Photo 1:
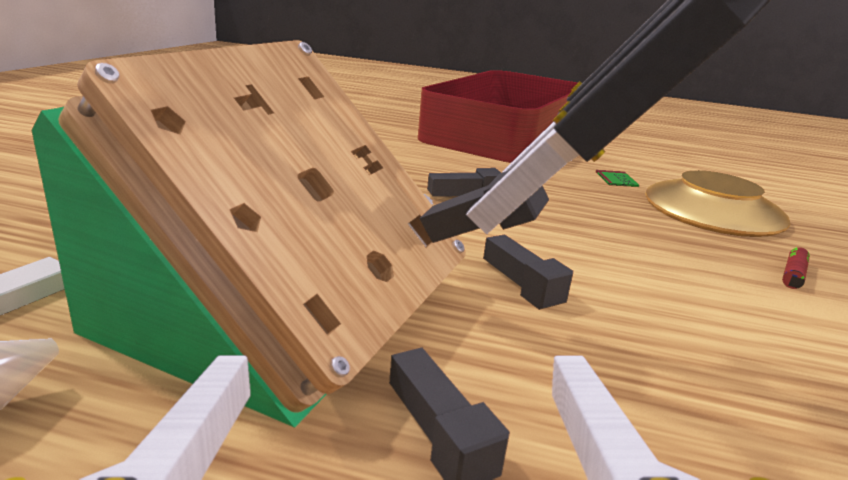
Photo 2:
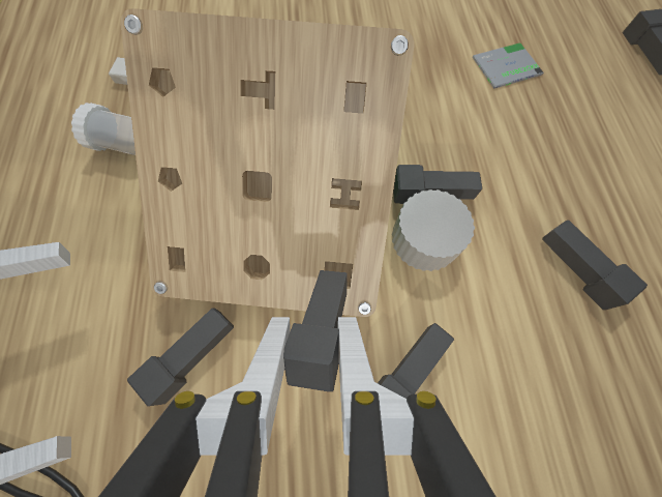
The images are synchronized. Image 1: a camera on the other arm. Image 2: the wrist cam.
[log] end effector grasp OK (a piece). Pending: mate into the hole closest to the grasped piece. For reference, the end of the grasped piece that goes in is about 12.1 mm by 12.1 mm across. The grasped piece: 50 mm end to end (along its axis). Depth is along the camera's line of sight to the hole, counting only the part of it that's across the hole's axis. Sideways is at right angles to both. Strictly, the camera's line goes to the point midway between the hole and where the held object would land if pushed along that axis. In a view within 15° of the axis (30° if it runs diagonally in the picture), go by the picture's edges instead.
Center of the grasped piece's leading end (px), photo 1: (431, 224)
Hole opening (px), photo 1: (422, 231)
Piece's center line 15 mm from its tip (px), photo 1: (459, 215)
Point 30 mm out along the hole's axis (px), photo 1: (473, 192)
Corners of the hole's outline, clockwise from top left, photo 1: (406, 224), (419, 214), (438, 237), (426, 248)
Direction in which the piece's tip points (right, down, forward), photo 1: [-0.76, 0.24, 0.61]
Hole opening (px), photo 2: (337, 275)
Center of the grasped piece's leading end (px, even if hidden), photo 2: (334, 280)
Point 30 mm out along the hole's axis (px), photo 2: (335, 308)
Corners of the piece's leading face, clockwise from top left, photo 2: (322, 270), (345, 272), (345, 290), (323, 288)
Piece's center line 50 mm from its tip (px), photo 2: (307, 375)
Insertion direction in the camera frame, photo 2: [0.06, -0.35, 0.93]
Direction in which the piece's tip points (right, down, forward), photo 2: [0.19, -0.56, 0.80]
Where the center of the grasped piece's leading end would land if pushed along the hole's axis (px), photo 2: (334, 274)
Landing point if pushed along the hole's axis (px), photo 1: (421, 232)
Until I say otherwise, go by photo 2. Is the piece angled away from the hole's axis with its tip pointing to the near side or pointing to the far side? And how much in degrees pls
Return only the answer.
Near side, 15 degrees
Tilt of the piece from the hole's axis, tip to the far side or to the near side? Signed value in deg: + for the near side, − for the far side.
15
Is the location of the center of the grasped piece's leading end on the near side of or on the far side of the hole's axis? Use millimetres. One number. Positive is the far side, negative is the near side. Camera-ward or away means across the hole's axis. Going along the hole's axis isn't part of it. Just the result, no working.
0.0
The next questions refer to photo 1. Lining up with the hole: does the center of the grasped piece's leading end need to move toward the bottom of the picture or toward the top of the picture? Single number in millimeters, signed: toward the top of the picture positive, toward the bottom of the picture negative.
0.0
